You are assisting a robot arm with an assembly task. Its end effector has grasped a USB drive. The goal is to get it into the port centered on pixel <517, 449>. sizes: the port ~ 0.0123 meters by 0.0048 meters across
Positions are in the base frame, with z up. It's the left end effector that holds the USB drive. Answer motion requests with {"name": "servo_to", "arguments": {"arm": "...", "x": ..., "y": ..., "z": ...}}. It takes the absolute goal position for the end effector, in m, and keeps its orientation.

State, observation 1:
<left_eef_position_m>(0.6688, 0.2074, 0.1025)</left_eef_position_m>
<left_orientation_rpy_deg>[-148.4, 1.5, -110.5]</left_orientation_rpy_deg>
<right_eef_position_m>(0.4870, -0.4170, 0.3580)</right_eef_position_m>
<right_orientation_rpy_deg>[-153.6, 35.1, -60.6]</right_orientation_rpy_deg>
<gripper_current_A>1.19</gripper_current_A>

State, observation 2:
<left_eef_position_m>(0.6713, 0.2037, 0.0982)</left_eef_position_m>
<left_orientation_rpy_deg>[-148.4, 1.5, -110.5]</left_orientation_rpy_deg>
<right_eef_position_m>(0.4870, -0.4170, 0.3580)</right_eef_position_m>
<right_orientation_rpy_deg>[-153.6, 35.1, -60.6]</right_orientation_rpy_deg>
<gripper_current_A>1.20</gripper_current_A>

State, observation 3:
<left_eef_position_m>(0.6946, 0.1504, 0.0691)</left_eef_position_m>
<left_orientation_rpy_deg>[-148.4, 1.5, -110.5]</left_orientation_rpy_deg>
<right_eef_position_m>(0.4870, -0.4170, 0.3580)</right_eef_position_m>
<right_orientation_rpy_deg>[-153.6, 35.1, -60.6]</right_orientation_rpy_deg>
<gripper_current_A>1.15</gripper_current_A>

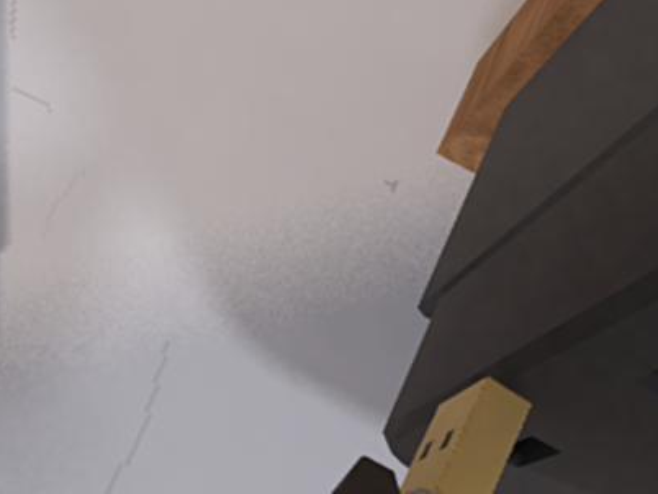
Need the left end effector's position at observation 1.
(0.6688, 0.2074, 0.1025)
